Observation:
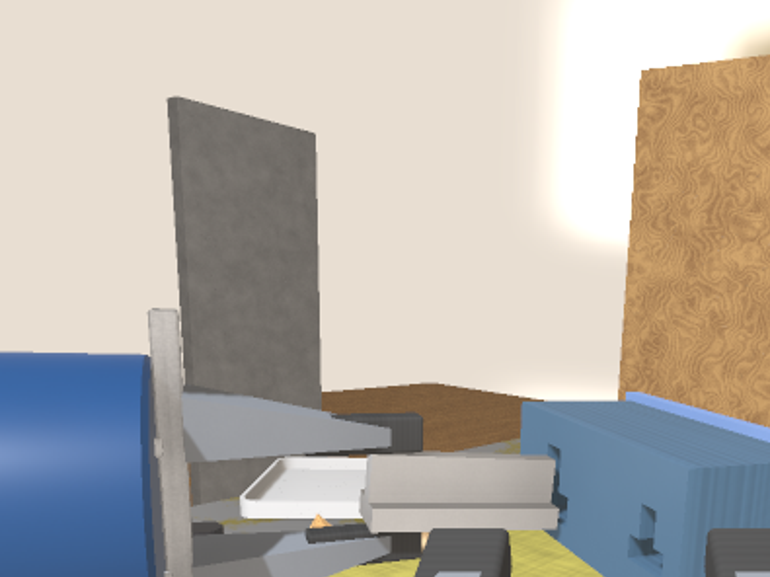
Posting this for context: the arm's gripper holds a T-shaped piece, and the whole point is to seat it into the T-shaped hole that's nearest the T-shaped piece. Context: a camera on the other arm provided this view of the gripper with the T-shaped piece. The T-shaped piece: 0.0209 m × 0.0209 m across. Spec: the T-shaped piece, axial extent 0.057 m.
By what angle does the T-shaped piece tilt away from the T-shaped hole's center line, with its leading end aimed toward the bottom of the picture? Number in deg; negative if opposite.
5
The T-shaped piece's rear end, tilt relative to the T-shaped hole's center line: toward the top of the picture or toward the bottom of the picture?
Up
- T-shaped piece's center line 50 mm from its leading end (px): [391, 487]
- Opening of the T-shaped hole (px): [552, 481]
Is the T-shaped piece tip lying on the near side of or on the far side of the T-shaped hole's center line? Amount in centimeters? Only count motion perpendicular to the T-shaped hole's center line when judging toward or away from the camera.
Far side, 0.17 cm
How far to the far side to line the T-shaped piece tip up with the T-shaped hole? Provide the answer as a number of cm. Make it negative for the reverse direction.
-0.17
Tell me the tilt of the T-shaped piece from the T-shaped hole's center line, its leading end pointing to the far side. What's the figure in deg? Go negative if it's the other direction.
0
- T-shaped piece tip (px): [547, 489]
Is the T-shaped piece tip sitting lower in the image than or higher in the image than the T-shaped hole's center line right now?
Lower
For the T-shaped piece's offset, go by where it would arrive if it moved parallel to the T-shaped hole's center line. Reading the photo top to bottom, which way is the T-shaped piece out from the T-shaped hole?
Toward the bottom
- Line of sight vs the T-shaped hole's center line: 66°
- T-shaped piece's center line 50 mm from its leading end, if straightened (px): [391, 501]
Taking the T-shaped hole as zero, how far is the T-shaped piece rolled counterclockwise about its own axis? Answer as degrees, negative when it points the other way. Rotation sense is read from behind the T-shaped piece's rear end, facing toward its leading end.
0
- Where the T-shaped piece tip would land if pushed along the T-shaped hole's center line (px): [550, 488]
